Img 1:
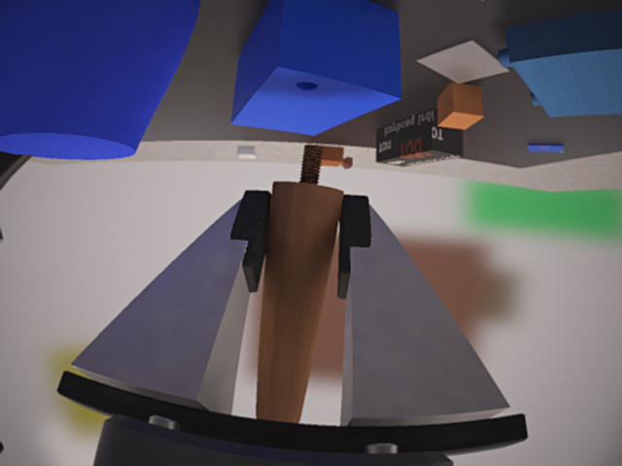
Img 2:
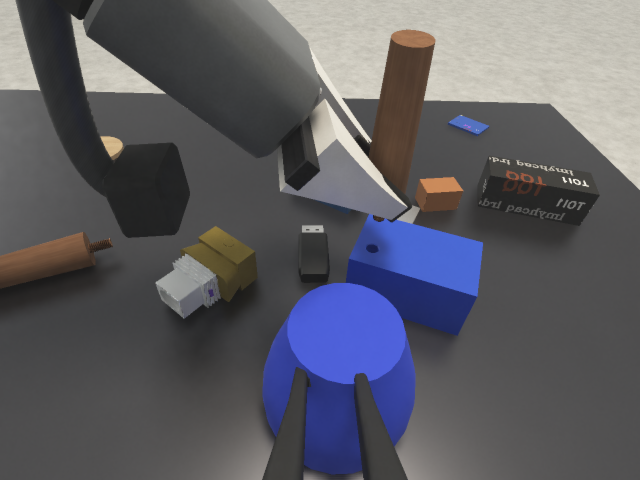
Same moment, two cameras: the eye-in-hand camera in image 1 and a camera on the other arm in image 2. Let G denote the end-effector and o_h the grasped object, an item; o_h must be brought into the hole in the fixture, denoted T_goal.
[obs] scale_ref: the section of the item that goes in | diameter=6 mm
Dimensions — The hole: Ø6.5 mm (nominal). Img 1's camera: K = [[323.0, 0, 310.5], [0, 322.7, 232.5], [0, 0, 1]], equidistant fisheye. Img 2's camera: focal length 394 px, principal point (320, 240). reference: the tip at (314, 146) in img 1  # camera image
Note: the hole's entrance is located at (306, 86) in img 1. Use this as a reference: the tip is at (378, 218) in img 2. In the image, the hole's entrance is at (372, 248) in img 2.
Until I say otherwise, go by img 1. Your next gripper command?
Swing the item's rear end 5 deg right, pivoting on its tip. Move the item 3 mm left and 1 mm towards the camera. Then push it straight in.
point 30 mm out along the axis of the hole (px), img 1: (300, 186)
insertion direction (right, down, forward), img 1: [0.05, -1.00, -0.06]
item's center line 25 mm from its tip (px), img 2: (386, 179)
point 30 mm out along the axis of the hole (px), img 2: (380, 203)
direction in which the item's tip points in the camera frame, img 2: [-0.02, 0.67, 0.75]
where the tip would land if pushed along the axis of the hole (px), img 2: (373, 243)
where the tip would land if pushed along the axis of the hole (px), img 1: (317, 88)

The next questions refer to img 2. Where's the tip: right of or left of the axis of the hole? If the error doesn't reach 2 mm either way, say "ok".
ok
